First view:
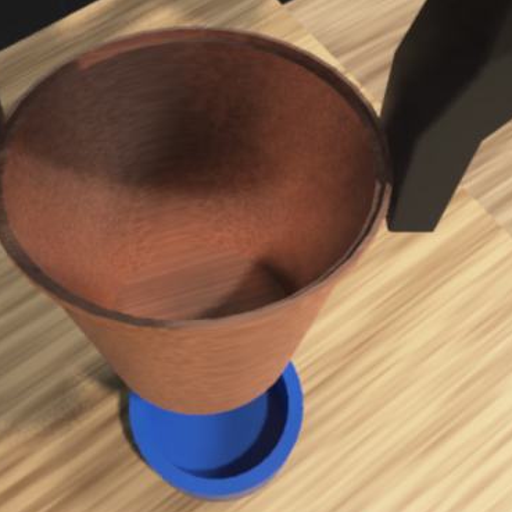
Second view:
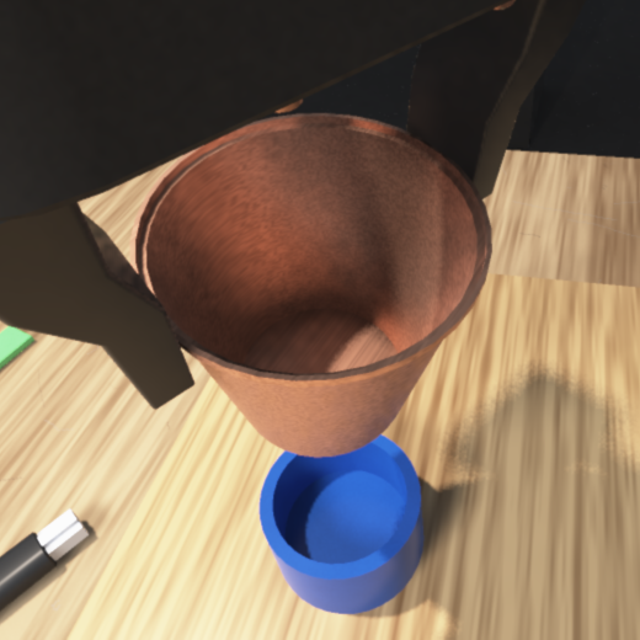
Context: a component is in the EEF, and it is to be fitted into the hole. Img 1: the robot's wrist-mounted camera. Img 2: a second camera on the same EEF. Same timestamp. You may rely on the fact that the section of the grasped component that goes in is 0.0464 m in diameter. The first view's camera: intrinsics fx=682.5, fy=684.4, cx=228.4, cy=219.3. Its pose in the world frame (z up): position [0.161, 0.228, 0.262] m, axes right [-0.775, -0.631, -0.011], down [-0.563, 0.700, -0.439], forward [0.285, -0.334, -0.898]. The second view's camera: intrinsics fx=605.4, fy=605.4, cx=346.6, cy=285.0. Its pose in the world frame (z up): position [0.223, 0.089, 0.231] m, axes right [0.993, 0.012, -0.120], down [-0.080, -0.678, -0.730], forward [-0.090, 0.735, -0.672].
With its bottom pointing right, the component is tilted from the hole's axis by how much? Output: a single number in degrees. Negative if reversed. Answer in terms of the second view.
-4

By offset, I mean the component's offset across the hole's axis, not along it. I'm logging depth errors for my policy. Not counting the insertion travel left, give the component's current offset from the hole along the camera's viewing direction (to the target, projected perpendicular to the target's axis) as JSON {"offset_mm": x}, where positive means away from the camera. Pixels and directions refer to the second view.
{"offset_mm": -3.8}

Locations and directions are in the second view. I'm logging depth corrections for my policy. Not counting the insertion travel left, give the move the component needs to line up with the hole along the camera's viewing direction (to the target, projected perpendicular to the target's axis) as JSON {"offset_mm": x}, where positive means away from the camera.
{"offset_mm": 3.8}

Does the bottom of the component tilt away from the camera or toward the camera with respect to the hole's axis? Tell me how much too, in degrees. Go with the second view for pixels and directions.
Away, 11°
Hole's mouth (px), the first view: [216, 402]
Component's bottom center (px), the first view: [201, 323]
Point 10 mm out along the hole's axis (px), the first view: [215, 395]
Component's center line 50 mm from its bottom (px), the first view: [192, 190]
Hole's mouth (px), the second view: [339, 495]
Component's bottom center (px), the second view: [322, 376]
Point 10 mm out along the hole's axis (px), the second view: [335, 481]
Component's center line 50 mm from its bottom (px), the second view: [314, 258]
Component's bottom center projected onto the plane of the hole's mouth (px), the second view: [351, 502]
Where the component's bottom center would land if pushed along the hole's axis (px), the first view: [211, 386]

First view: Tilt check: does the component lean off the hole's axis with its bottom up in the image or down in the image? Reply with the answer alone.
Down
